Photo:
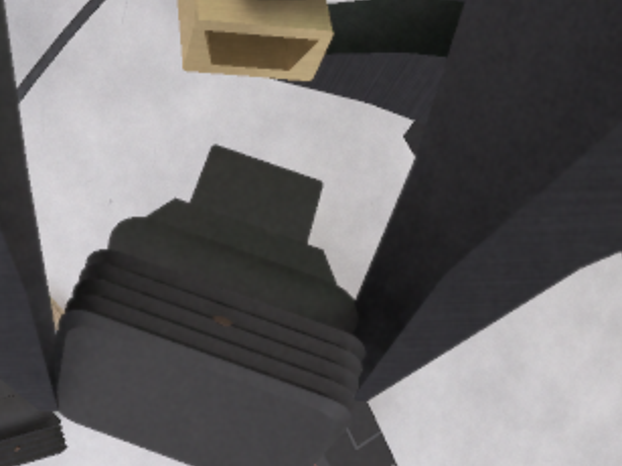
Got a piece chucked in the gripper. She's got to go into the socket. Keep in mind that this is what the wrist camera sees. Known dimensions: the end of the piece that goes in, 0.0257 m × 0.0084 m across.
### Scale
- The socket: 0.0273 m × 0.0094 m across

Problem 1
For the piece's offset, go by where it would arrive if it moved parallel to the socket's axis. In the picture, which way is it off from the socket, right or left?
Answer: left
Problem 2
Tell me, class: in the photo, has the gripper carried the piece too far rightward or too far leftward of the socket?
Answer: It has carried it too far leftward.
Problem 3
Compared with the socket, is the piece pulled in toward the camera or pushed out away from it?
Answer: Pushed out
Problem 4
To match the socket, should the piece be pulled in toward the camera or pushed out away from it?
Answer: Pulled in
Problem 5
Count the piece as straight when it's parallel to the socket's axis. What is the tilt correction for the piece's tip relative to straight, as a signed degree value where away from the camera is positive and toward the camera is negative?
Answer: -12°
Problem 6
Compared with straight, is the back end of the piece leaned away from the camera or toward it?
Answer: Toward the camera
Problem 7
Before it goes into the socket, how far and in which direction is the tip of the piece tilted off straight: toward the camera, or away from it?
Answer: 12° away from the camera
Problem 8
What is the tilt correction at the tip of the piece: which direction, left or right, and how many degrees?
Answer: Left, 17°
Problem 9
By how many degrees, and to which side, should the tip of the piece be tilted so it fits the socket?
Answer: 17° to the left
